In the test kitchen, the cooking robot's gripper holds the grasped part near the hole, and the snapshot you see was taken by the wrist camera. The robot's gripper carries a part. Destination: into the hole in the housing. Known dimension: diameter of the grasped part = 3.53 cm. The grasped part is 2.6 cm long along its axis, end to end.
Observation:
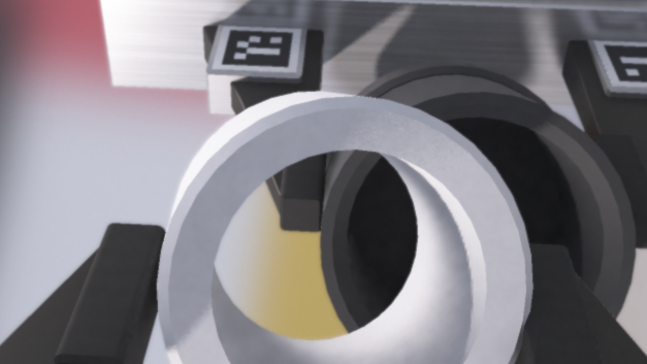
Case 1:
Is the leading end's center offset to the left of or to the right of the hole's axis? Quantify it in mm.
Left, 19.8 mm
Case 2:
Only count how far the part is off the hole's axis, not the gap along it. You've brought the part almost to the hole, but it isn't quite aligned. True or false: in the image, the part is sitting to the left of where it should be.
True
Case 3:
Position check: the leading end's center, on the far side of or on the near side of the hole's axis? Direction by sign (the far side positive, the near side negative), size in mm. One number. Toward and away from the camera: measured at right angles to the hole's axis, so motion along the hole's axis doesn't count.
-10.2
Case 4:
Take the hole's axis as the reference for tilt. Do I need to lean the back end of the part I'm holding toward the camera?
No.
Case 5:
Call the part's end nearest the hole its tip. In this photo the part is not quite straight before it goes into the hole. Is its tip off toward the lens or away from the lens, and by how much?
Away from the lens, 3°
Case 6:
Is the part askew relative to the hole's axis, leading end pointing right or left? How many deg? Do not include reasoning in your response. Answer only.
Left, 10°
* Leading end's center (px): [316, 235]
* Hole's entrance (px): [476, 247]
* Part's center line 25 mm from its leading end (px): [349, 286]
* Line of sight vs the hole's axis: 18°
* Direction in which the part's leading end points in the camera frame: [-0.11, 0.01, 0.99]
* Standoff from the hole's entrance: 13.9 mm
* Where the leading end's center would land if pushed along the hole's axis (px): [319, 208]
